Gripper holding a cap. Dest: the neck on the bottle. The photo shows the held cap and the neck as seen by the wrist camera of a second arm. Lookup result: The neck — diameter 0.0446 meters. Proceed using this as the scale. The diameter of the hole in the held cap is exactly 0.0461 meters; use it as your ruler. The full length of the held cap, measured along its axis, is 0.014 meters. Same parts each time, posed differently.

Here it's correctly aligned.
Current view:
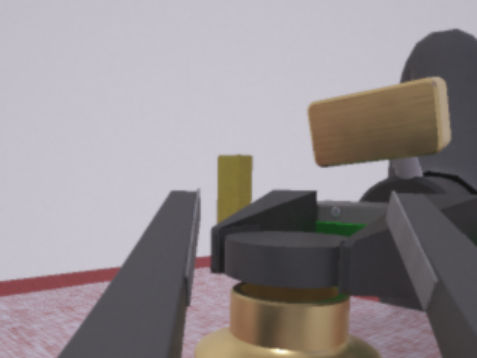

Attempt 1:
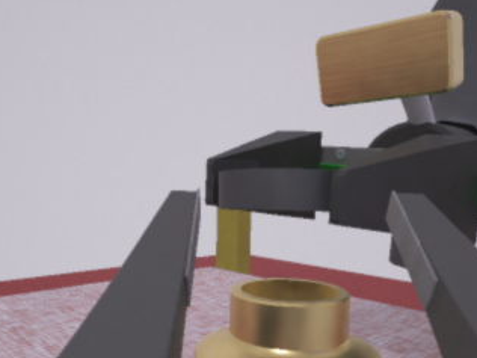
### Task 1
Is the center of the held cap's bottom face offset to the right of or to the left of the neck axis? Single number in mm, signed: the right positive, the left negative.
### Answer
-2.7

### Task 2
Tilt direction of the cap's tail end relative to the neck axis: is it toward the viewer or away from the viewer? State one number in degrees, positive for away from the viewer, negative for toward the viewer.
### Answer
3
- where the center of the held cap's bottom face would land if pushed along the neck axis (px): [281, 289]
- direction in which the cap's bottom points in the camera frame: [-0.02, 1.00, 0.05]
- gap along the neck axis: 29.6 mm

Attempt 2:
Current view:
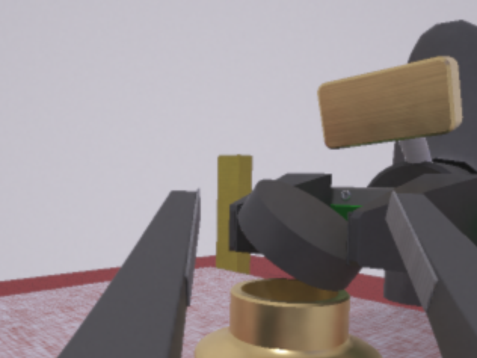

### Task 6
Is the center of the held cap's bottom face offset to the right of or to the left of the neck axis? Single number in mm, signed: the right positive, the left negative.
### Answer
1.1

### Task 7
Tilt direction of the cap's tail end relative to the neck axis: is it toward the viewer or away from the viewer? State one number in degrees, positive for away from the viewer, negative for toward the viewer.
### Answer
-18
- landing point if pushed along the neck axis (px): [292, 288]
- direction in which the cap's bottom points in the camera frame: [-0.48, 0.77, 0.42]
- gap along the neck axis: 16.1 mm

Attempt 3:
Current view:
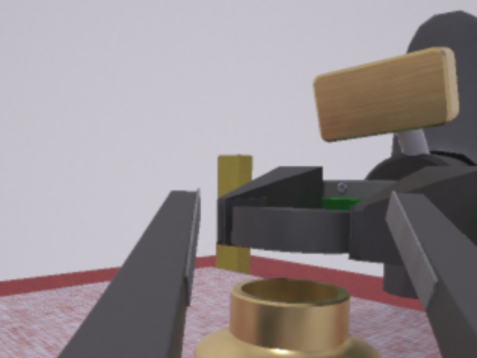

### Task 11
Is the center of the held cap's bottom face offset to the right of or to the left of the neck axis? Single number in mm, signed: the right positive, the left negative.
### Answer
2.5

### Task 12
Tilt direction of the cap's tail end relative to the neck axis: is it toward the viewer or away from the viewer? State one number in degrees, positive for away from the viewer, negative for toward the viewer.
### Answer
2
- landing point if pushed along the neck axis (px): [296, 290]
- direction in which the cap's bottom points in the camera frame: [-0.04, 1.00, 0.07]
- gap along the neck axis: 16.7 mm

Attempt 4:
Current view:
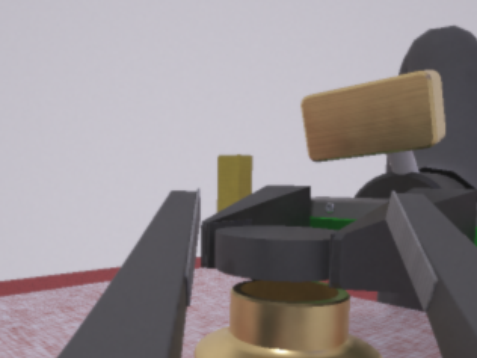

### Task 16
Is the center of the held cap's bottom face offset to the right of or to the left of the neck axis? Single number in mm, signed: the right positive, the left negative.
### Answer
-3.4

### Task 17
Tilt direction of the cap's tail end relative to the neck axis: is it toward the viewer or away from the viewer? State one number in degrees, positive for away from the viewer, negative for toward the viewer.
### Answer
0
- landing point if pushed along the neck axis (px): [280, 290]
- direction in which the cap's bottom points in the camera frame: [-0.02, 0.99, 0.10]
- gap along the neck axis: 8.3 mm

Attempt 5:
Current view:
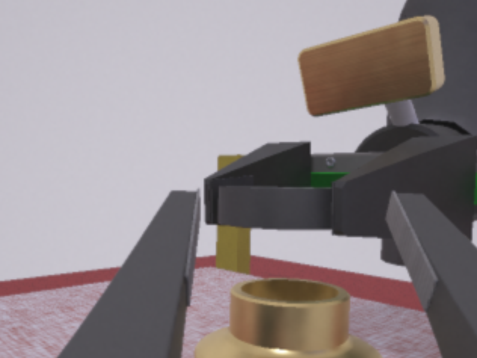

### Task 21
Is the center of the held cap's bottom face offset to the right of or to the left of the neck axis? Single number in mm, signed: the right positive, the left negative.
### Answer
-3.1

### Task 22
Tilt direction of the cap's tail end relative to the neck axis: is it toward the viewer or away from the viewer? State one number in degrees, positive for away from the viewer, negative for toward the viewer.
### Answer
0
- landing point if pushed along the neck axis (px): [281, 288]
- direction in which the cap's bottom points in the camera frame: [-0.02, 0.99, 0.10]
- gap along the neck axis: 24.5 mm

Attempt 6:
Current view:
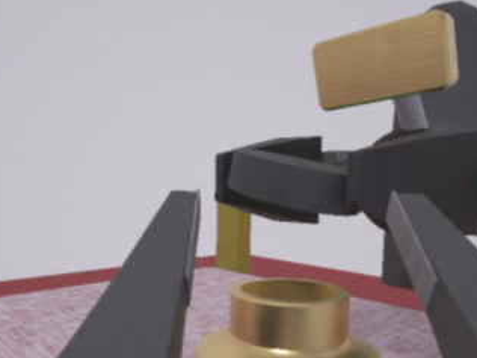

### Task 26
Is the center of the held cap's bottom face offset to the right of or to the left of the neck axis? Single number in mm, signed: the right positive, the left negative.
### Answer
0.0

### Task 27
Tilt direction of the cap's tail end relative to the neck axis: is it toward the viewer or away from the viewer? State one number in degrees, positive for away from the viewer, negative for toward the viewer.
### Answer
-6
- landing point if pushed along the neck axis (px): [289, 289]
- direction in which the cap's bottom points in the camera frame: [-0.19, 0.95, 0.23]
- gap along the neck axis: 34.2 mm

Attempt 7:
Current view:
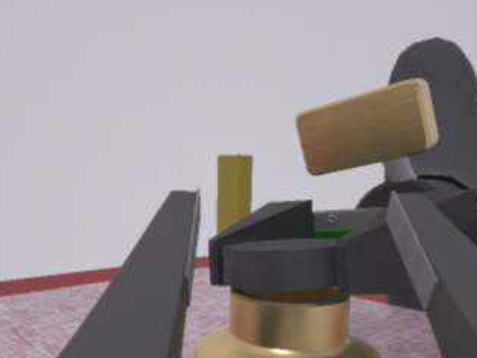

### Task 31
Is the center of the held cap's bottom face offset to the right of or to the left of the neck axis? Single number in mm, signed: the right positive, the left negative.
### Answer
0.0

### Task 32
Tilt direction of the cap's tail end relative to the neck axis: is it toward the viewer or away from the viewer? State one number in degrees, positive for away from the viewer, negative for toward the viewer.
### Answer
3
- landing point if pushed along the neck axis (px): [289, 289]
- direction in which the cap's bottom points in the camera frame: [0.06, 1.00, 0.05]
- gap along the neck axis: 3.7 mm
